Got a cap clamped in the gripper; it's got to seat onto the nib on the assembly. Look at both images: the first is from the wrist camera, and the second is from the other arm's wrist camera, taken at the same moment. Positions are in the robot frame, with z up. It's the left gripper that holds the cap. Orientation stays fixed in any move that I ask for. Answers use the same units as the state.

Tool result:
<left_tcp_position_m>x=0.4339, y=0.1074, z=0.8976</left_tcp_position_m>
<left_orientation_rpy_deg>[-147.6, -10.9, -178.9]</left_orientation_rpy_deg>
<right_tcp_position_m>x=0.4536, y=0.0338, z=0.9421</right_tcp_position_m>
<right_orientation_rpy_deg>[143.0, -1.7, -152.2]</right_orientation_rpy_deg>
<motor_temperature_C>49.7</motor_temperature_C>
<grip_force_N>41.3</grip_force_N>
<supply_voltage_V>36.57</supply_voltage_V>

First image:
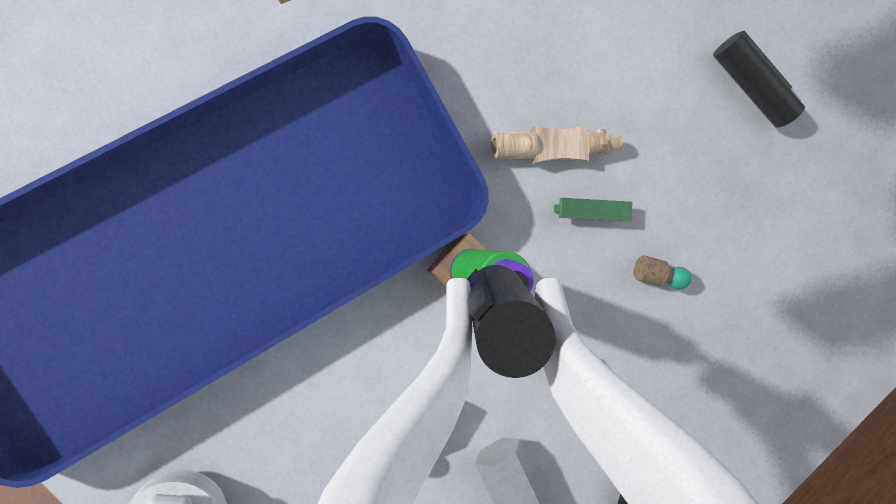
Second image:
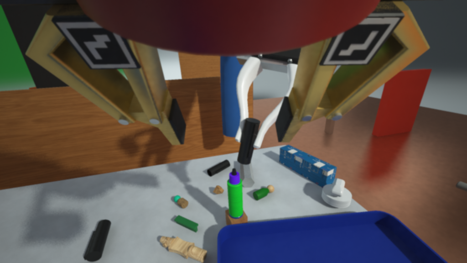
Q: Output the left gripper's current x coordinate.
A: 0.4339 m
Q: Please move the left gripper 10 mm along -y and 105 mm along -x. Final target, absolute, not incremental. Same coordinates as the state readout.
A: x=0.3289, y=0.0974, z=0.8976
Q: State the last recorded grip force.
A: 41.3 N
